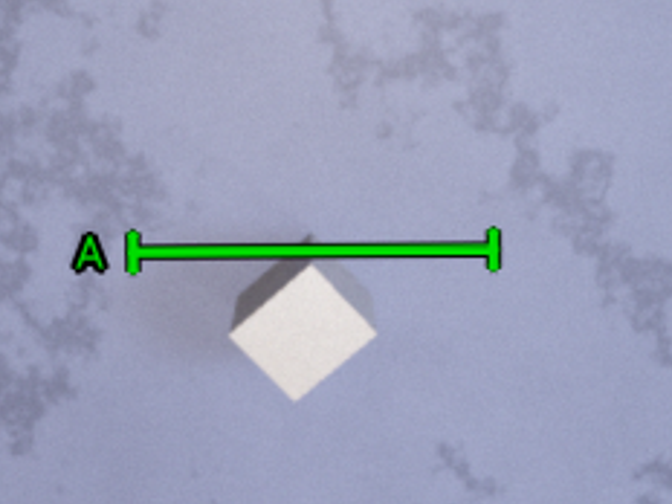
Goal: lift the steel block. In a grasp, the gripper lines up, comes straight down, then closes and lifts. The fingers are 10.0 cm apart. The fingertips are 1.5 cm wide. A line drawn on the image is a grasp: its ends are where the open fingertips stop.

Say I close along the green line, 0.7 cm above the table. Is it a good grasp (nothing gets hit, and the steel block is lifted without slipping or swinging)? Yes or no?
No
